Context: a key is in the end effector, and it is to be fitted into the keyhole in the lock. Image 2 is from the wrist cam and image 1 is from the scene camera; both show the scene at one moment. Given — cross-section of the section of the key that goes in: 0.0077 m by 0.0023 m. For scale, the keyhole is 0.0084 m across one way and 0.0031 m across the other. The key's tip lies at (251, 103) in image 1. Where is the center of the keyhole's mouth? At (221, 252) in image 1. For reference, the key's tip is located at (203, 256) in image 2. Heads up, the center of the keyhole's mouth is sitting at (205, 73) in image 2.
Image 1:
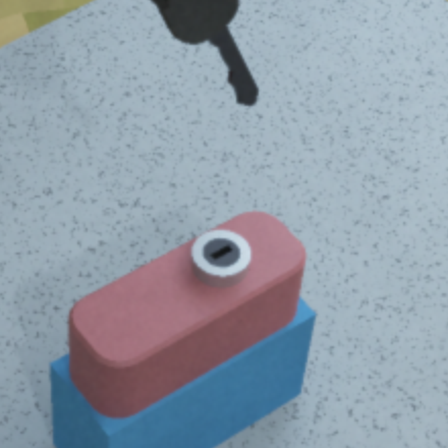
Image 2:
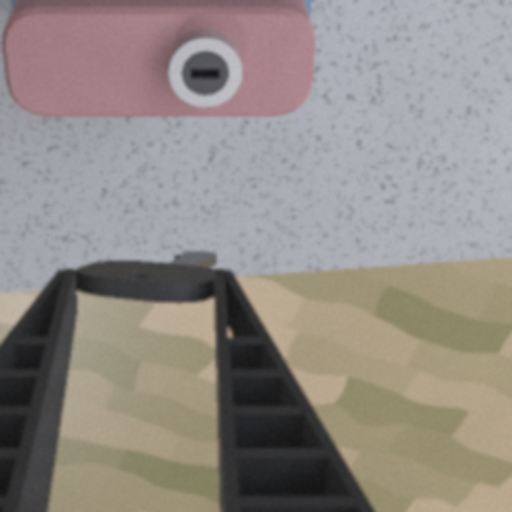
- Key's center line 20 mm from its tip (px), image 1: (225, 51)
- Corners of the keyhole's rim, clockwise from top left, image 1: (209, 254), (228, 244), (233, 250), (214, 260)
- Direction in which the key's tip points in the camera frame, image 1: [0.39, 0.72, 0.58]
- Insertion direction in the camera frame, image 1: [-0.10, 0.63, 0.77]
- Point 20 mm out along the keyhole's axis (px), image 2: (206, 102)
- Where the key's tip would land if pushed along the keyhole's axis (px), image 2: (200, 100)
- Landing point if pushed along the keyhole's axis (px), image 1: (232, 269)
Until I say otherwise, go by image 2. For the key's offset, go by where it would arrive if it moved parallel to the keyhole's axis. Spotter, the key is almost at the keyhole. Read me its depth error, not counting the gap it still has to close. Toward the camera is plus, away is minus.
-8.2 mm
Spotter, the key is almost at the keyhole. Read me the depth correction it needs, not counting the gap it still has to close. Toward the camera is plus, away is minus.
+8.2 mm
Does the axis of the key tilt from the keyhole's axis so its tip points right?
Yes
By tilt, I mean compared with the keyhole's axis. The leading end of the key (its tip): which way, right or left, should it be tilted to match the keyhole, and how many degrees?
Left, 13.8°
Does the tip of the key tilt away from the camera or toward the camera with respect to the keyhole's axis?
Away
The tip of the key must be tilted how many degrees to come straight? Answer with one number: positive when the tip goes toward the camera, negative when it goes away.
+27.7°
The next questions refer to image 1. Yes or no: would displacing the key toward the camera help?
No
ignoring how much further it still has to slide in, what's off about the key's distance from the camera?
it's too close
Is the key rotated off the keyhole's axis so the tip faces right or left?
Right
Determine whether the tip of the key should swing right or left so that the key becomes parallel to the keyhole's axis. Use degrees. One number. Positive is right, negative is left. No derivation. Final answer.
-29.0
